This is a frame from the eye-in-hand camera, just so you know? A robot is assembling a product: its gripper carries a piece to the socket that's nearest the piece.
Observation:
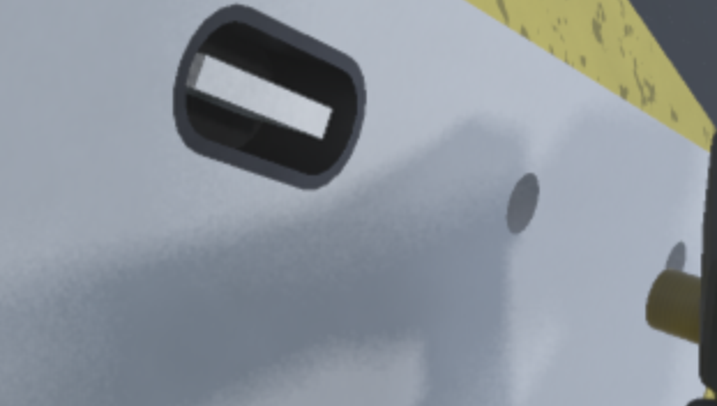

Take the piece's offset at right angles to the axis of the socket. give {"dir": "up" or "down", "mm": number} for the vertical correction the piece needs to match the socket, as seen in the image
{"dir": "up", "mm": 4}
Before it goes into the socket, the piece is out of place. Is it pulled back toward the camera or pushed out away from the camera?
Pulled back
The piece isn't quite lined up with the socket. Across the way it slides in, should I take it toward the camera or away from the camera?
away
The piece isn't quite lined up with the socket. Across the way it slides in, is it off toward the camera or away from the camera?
toward
